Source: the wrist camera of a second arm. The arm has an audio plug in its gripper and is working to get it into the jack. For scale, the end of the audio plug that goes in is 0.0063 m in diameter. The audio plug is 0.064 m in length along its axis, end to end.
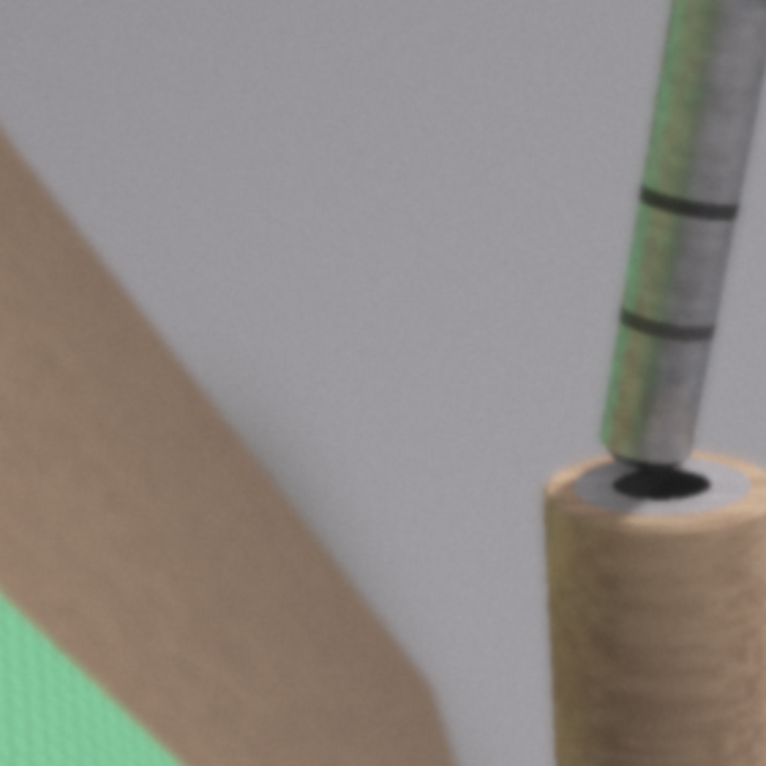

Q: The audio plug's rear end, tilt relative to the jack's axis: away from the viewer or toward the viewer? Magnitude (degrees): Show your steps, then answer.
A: If it were straight, the audio plug would be seen about 72° from end-on
It's seen about 71° from end-on
Its rear end leans 72 - 71 = 1° toward the viewer, so its leading end points away from the viewer
Answer: toward, 1 degree
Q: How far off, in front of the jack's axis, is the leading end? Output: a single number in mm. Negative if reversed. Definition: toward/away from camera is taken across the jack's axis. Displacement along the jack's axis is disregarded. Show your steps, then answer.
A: Leading end at [642, 458], jack at [661, 485]
Gap along the axis ≈ 0.6 mm
Pushed straight in, it lands at [643, 466]
Its miss has a component of 18.4 px away from the viewer
Scale that way ≈ 4.87 px/mm
Offset = 18.4 / 4.87 = 3.8 mm
Answer: -3.8
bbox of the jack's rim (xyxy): [611, 469, 711, 501]
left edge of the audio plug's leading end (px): [610, 453]
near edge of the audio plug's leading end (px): [642, 469]
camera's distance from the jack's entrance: 10.5 cm
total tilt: 11 degrees
